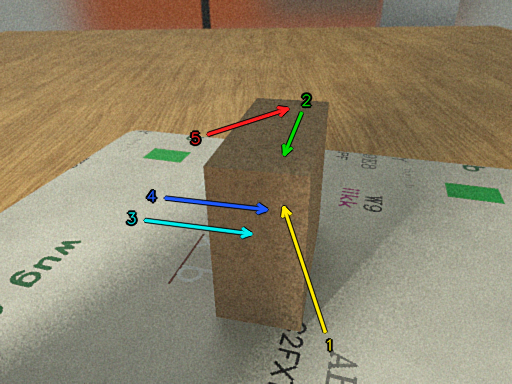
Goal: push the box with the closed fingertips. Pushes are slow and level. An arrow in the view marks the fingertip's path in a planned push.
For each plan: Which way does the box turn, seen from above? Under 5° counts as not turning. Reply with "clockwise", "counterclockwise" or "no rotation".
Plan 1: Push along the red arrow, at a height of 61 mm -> clockwise
